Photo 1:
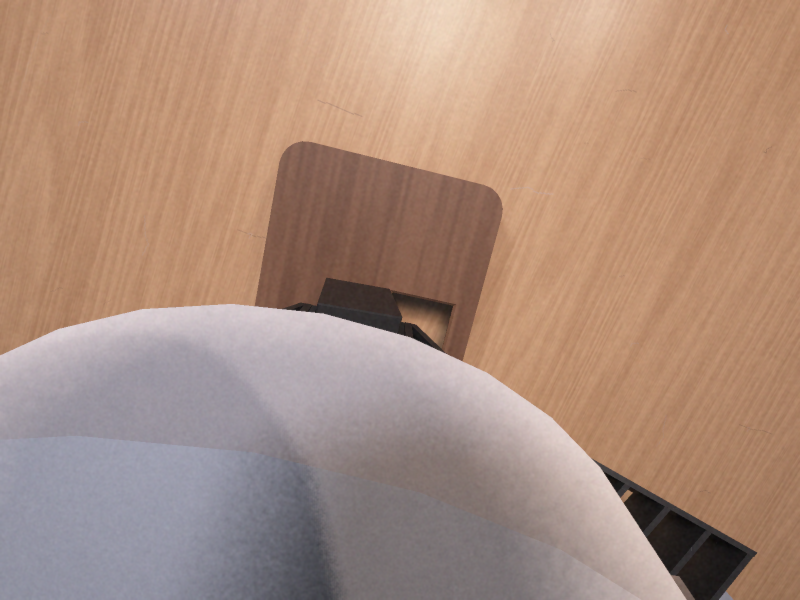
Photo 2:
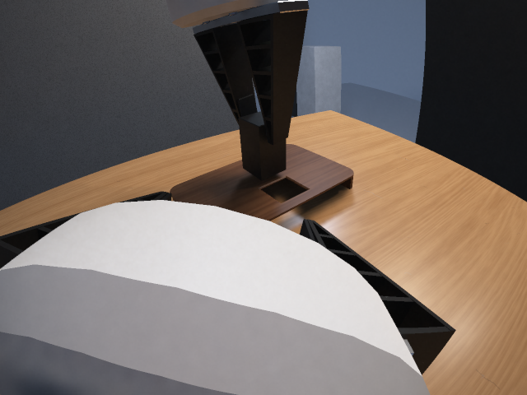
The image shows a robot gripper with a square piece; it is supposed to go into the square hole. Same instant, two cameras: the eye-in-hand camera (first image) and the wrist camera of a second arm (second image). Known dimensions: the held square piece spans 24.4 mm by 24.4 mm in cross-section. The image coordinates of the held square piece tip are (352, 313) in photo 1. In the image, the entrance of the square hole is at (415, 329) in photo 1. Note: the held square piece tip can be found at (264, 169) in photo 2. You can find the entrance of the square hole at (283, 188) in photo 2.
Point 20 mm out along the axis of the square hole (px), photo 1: (420, 344)
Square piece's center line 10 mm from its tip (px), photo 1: (352, 320)
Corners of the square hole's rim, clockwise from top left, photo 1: (392, 292), (453, 306), (438, 364), (378, 352)
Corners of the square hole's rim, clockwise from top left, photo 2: (259, 188), (285, 176), (308, 189), (281, 202)
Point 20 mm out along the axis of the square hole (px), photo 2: (282, 163)
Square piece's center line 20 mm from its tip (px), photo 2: (263, 146)
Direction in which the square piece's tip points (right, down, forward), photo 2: [0.04, 0.80, 0.60]
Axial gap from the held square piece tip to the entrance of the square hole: 5.1 mm
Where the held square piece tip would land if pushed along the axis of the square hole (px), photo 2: (264, 174)
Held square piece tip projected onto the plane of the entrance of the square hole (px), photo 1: (353, 310)
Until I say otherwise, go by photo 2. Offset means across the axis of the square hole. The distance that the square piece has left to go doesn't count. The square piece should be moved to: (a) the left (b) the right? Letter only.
b
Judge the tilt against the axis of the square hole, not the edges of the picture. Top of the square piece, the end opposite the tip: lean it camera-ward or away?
Away
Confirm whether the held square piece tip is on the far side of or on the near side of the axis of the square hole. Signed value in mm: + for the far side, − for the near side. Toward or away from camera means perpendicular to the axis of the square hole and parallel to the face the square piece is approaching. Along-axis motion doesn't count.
22.5
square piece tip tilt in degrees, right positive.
-2
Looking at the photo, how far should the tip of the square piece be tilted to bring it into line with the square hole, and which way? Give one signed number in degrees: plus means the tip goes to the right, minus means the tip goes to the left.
2°
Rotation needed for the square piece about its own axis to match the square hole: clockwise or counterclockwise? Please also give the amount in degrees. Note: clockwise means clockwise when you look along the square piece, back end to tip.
2° clockwise
